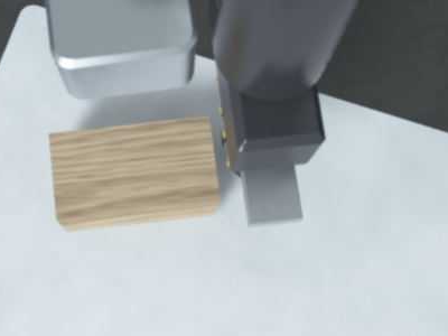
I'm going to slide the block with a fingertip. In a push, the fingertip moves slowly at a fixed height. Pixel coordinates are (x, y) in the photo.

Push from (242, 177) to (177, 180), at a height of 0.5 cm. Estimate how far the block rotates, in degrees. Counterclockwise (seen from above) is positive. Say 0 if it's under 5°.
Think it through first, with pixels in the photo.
In the photo, it goes mostly left.
The center of mass is at (135, 176). Projected to the push's height, it's at (136, 181).
The push's line passes through the center of mass.
Pushing left, through the center of mass, slides it with almost no turn.
Answer: 0
